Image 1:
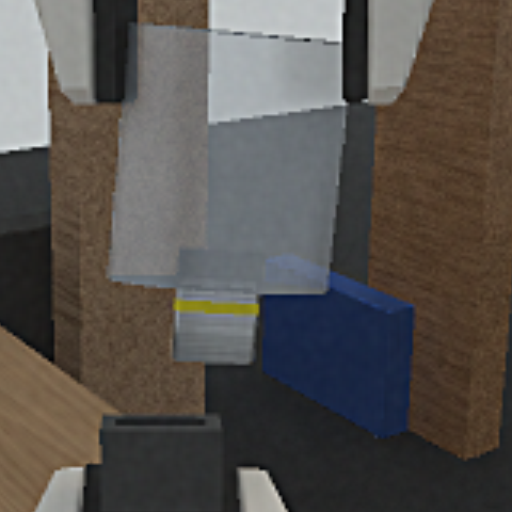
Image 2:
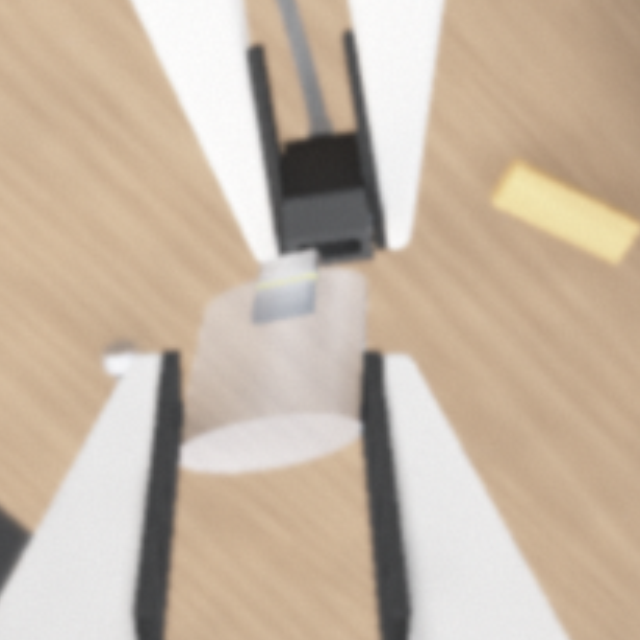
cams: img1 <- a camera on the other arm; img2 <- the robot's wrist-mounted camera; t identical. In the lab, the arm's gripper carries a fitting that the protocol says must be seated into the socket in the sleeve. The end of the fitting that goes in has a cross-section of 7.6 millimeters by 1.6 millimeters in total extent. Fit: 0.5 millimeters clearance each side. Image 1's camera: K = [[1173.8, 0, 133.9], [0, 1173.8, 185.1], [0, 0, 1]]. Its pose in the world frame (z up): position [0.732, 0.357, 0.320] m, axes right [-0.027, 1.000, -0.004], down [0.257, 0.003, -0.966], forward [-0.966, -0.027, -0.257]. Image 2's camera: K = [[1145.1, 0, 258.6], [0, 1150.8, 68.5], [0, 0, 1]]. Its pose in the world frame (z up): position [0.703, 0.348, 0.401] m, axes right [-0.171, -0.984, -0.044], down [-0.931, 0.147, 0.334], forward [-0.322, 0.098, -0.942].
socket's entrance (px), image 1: [160, 422]
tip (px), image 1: [211, 360]
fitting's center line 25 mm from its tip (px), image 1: [238, 78]
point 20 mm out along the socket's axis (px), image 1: [160, 208]
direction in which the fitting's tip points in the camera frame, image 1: [-0.09, 0.99, 0.10]
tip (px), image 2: [289, 259]
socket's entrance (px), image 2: [329, 250]
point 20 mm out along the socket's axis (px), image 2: [337, 361]
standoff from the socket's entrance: 7.0 mm
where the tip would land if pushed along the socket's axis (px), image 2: [288, 224]
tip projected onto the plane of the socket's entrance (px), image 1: [210, 437]

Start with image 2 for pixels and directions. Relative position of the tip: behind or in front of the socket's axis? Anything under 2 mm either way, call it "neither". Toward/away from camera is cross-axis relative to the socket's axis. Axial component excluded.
in front

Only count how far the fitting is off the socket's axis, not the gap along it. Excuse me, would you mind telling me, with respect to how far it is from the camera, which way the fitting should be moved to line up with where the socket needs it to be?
Farther from the camera

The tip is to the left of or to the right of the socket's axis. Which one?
left

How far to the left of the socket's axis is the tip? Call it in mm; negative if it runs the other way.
5.0

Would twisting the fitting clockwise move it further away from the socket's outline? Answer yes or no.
No

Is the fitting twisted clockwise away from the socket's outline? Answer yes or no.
No

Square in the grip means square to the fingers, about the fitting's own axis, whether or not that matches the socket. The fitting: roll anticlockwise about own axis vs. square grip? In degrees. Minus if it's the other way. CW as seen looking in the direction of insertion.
20

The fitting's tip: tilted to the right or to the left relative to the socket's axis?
right

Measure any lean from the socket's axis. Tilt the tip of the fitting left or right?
Left
